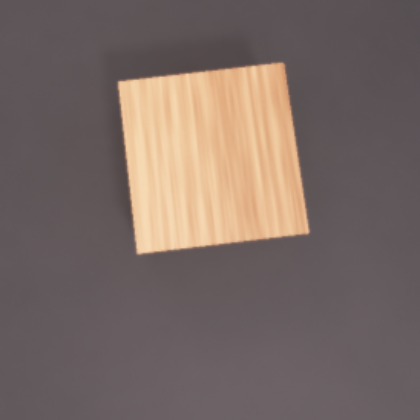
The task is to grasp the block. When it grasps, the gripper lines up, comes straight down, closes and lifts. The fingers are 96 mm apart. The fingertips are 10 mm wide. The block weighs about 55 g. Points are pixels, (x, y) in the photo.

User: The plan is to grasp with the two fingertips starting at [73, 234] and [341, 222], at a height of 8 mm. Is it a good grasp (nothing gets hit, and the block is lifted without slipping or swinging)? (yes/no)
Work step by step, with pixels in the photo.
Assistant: Way in: clear.
The fingers overlap it by 22 mm from their tips.
Width at the pads: 54 mm
Once gripped, the pads press on it head-on.
Weight: about 55 g
Center of mass: [208, 162], 25 mm horizontally from the middle of where it's gripped
The pads can hold that.
Answer: yes
